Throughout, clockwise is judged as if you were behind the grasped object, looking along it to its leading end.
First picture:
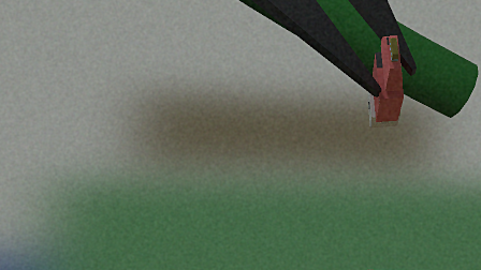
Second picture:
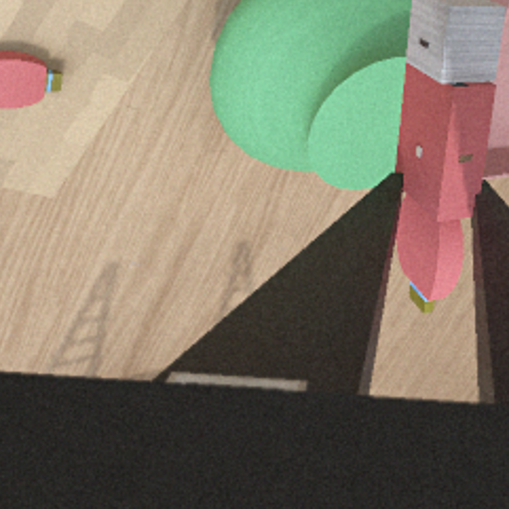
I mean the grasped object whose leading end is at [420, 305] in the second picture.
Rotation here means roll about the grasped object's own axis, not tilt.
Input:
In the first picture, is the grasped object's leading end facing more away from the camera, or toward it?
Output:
Toward

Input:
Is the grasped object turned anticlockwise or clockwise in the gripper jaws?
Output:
Anticlockwise

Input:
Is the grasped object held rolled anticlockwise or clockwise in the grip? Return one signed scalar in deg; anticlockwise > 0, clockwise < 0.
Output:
+30
